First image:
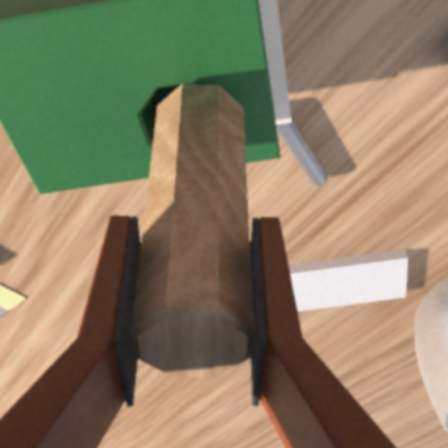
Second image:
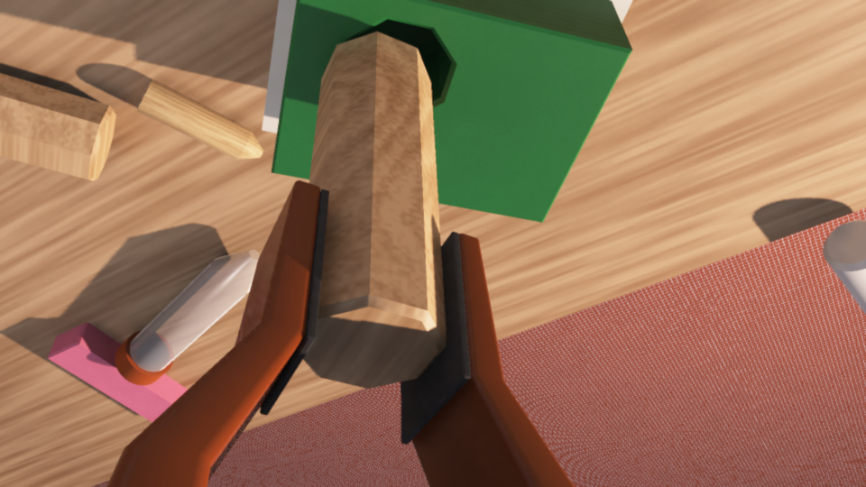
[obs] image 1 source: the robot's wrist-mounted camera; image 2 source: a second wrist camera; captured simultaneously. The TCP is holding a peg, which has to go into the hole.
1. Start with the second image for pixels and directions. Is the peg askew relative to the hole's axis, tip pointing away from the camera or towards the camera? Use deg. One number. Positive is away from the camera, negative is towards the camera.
-1
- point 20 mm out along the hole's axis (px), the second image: (396, 124)
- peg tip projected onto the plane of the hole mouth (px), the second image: (376, 74)
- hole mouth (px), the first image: (186, 123)
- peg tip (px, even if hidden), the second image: (376, 77)
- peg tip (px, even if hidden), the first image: (200, 118)
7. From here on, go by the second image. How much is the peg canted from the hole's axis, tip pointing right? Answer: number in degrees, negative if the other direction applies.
-1
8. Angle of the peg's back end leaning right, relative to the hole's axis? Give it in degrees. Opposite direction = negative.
+1
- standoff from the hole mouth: 1 mm
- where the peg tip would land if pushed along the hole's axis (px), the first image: (200, 115)
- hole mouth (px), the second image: (396, 71)
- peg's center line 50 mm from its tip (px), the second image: (372, 238)
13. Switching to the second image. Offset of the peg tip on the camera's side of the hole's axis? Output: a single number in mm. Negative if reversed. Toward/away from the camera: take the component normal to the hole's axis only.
-1
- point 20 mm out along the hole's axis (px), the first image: (185, 171)
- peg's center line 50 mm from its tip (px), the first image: (196, 254)
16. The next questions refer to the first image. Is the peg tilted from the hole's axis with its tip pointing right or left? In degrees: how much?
right, 1°
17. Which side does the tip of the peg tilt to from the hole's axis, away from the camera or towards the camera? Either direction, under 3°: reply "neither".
neither
